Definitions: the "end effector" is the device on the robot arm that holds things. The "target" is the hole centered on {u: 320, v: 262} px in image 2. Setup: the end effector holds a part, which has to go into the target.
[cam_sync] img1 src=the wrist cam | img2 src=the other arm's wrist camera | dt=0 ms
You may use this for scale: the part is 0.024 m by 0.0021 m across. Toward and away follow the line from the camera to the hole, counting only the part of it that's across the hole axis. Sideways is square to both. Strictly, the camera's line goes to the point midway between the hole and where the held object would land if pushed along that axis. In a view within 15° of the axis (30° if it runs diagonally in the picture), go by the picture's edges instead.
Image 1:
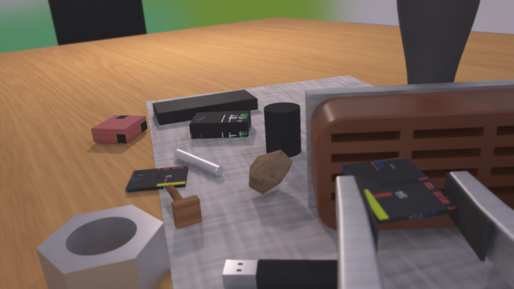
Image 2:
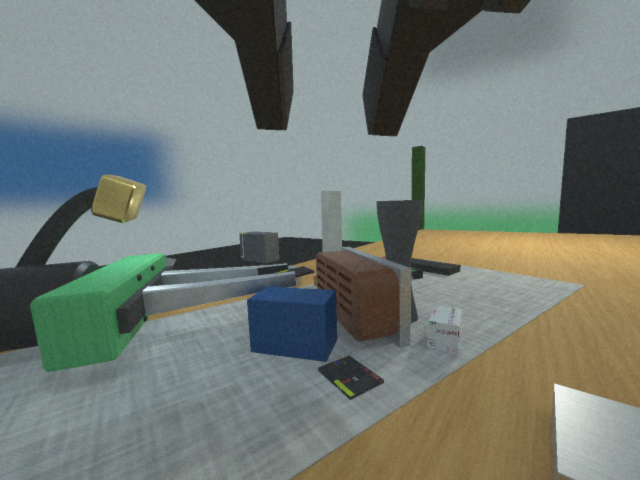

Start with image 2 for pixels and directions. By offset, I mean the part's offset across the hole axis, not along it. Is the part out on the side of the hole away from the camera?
Yes
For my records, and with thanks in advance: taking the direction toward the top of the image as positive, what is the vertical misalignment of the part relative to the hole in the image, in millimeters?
-5.4 mm
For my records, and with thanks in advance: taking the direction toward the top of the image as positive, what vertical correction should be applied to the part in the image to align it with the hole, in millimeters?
+5.4 mm
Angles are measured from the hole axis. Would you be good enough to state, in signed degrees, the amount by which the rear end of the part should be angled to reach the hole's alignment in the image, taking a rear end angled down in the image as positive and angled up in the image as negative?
-8°
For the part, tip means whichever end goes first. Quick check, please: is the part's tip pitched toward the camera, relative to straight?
No
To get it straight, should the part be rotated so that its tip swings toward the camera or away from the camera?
Toward the camera
